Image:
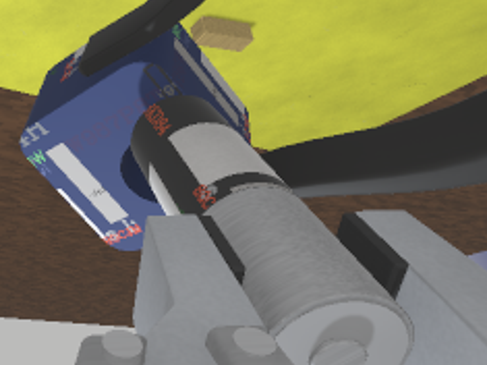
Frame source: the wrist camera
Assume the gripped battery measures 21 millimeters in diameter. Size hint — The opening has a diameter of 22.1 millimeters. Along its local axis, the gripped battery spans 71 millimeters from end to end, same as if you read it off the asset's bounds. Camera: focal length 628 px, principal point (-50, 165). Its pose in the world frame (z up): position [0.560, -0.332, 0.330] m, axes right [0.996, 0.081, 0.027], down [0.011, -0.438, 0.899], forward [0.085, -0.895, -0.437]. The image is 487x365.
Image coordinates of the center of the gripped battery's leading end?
(175, 135)
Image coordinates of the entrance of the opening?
(165, 169)
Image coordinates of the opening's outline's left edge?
(120, 166)
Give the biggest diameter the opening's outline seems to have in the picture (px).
93 px
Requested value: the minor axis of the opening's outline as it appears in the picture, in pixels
71 px
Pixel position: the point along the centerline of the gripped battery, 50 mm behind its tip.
(269, 266)
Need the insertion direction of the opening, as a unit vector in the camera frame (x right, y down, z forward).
[0.31, -0.58, 0.75]
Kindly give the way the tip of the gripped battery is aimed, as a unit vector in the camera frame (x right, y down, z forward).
[0.00, -0.47, 0.88]
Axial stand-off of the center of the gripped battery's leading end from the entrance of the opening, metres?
0.0035 m
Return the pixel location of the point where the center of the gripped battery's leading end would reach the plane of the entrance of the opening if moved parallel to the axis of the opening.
(176, 128)
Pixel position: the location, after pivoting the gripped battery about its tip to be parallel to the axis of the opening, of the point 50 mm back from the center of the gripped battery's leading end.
(164, 291)
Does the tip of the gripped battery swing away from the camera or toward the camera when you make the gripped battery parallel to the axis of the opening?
Toward
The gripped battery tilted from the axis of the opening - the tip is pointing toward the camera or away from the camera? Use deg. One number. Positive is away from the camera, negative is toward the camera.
7
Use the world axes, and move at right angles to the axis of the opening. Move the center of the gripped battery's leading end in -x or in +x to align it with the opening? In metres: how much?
+x, 0.0008 m
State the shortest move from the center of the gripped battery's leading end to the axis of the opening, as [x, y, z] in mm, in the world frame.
[0.8, -11.2, 5.6]
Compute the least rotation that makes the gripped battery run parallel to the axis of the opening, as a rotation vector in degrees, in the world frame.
[10, -14, 11]
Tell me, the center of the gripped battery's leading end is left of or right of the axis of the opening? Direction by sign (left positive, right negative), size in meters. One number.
-0.0017
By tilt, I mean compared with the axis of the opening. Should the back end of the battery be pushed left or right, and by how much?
Left, 19°
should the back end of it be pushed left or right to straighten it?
left
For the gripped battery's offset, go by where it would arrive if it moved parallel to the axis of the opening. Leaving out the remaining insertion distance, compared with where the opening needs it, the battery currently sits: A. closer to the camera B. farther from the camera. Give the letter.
A
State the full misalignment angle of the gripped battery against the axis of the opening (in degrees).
20 deg
